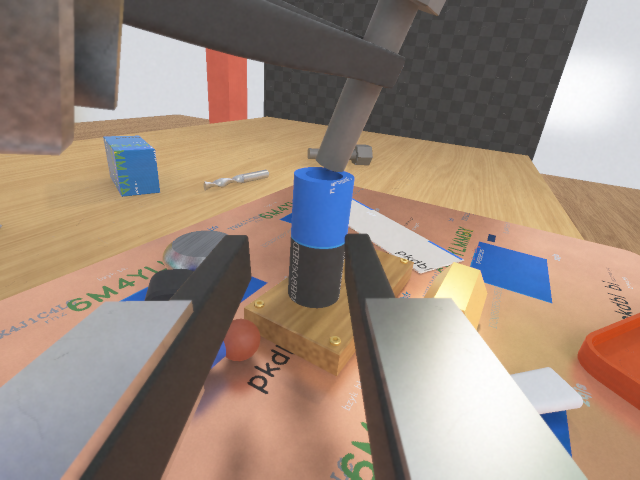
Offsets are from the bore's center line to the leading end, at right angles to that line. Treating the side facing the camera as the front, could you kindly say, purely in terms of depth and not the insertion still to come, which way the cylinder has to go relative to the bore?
Toward the front
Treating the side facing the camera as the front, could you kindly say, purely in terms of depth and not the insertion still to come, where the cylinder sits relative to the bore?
Behind it
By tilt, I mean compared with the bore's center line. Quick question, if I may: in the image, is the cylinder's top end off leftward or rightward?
It is off 17° rightward.
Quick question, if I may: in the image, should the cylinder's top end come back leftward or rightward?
It should come back 17° leftward.
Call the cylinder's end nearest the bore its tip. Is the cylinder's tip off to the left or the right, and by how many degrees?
The left, 17°
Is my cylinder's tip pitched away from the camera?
Yes.
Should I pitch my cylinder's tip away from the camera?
No.
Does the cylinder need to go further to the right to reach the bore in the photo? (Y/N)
N
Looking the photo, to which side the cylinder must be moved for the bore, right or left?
Left
